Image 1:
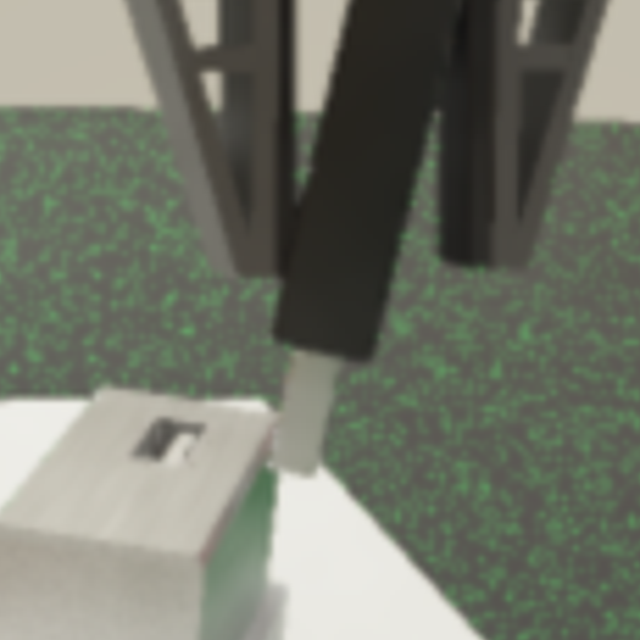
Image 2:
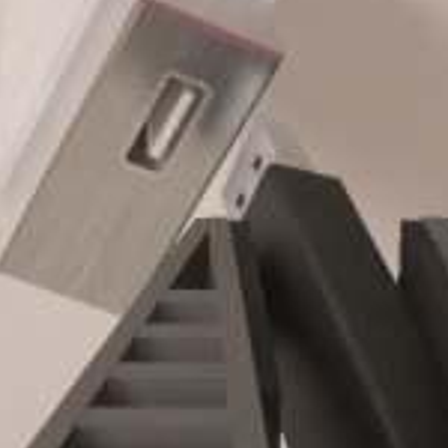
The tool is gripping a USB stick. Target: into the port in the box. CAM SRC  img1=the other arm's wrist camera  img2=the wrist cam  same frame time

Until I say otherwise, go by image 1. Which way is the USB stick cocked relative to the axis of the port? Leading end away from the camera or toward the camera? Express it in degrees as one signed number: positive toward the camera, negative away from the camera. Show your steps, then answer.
If it were straight, the USB stick would be seen about 71° from end-on
It's seen about 71° from end-on
Its rear end leans 71 - 71 = 0°
Answer: 0

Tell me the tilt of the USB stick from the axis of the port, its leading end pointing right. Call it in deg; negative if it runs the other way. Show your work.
Leading end at (294, 454)
30 mm back along its center line: (368, 146)
If it were straight, that would be at (331, 139)
The difference has a component of 37.6 px right
At about 11.23 px/mm, that's 37.6 / 11.23 = 3.3 mm
Its rear end leans asin(3.3 / 30) = 6° that way, so its leading end points left
Answer: -6

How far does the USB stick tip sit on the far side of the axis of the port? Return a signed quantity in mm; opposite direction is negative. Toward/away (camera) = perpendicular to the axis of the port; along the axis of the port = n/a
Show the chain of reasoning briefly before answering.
Image 1: leading end at (294, 454), port at (169, 440)
Image 2: leading end at (254, 158), port at (165, 126)
Let g be the gap along the axis, d the offset away from image 1's camera, and s the offset to the right in image 1
s ≈ 11.8 mm
In image 1 it looks -0.2 mm out along the axis: 0.95 g + 0.32 d - 0.01 s = -0.2
In image 2 it looks 5.5 mm out along the axis: 0.5 g - 0.78 d + 0.37 s = 5.5
Solving: g = 0.3 mm, d = -1.2 mm
Answer: -1.2

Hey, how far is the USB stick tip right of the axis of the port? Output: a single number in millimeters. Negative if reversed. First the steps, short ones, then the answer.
Leading end at (294, 454), port at (169, 440)
Gap along the axis ≈ 0.3 mm
Pushed straight in, it lands at (294, 457)
Its miss has a component of 126.3 px right
Scale that way ≈ 10.73 px/mm
Offset = 126.3 / 10.73 = 11.8 mm
Answer: 11.8

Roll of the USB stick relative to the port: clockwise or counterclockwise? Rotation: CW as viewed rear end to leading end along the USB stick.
counterclockwise

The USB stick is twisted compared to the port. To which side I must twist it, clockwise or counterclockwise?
Clockwise

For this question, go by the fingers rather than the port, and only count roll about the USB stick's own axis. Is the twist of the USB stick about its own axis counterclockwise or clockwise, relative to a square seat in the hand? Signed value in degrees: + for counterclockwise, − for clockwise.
-21
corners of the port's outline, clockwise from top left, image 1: (157, 417), (208, 424), (181, 465), (127, 457)
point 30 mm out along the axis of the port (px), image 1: (199, 126)
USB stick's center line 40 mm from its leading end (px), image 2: (363, 407)
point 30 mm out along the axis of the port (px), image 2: (188, 284)
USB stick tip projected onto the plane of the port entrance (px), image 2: (253, 157)

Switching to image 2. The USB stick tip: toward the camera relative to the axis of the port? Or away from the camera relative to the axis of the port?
away

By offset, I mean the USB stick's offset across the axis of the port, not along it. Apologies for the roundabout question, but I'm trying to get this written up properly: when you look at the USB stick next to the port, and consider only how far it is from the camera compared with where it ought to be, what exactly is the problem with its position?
It's too far from the camera
